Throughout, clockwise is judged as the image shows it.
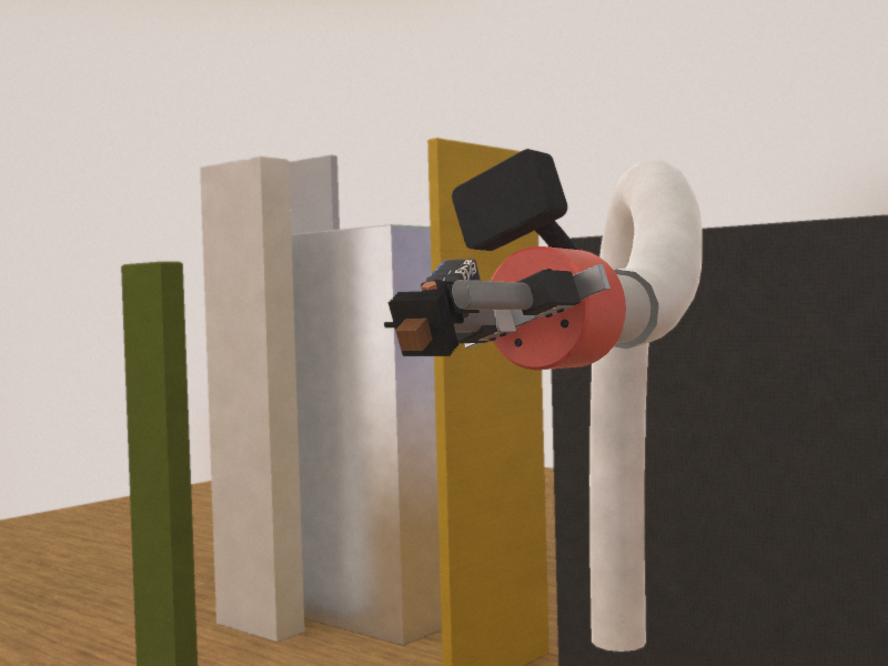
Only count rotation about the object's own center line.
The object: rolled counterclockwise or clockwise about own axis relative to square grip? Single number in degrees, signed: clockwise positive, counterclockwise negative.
21
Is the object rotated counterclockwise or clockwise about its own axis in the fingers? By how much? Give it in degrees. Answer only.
clockwise, 21°
